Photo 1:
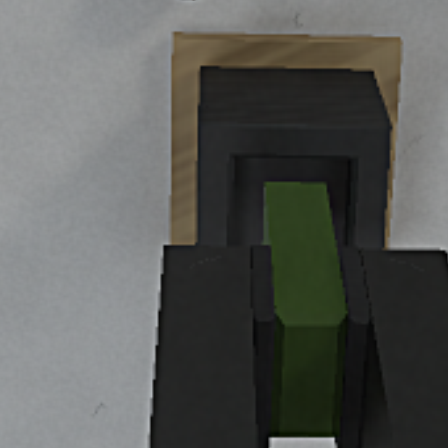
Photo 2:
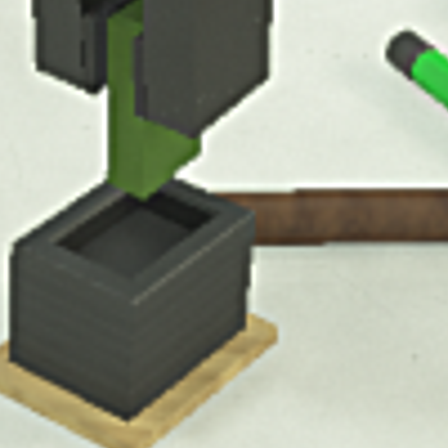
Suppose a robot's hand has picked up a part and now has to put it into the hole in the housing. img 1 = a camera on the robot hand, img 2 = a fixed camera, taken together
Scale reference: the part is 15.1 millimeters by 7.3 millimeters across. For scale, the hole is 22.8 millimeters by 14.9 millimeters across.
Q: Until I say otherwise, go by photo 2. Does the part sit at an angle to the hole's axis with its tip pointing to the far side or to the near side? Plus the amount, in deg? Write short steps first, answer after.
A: If it were straight, the part would be seen about 57° from end-on
It's seen about 54° from end-on
Its tail end leans 57 - 54 = 3° to the near side, so its tip points to the far side
Answer: Far side, 3 deg
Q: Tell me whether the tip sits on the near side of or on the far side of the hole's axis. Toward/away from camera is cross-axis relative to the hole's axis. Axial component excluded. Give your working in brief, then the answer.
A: Photo 2: tip at (154, 173), hole at (135, 225)
Photo 1: tip at (292, 234), hole at (290, 243)
Let g be the gap along the axis, d the offset away from photo 2's camera, and s the offset to the right in photo 2
s ≈ 2.4 mm
In photo 2 it looks 8.4 mm out along the axis: 0.82 g + 0.57 d = 8.4
In photo 1 it looks -1.0 mm out along the axis: 0.42 g - 0.81 d - 0.41 s = -1.0
Solving: g = 7.5 mm, d = 3.9 mm
Answer: Far side
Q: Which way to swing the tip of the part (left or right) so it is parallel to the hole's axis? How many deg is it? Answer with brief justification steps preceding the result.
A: Tip at (154, 173)
10 mm back along its center line: (155, 121)
If it were straight, that would be at (157, 119)
The difference has a component of 2.0 px left
At about 6.44 px/mm, that's 2.0 / 6.44 = 0.3 mm
Its tail end leans asin(0.3 / 10) = 2° that way, so its tip points right
Answer: Left, 2 deg
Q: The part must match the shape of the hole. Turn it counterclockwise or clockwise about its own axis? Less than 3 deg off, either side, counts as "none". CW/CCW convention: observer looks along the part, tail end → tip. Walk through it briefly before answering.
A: Across its tip, its midline runs from (140, 166) to (167, 179)
Matched to the hole, that would run from (140, 166) to (167, 179)
So it's rolled about 0°
Answer: none
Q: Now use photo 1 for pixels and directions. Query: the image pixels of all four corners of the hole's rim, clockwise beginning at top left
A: (234, 159), (352, 161), (343, 322), (230, 321)
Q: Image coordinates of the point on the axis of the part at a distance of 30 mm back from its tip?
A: (307, 371)
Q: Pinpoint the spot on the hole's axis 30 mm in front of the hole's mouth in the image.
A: (303, 359)
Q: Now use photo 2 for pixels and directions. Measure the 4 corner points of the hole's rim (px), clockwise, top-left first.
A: (53, 239), (141, 178), (215, 212), (129, 275)
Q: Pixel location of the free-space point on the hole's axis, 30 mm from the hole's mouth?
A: (144, 62)
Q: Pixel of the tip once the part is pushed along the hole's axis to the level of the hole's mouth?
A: (151, 212)
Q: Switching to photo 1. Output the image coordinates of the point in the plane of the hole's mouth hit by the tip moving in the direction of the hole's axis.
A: (289, 210)
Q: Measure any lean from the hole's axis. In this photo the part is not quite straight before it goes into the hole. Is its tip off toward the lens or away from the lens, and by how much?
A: Toward the lens, 3°
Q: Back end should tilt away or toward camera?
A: toward
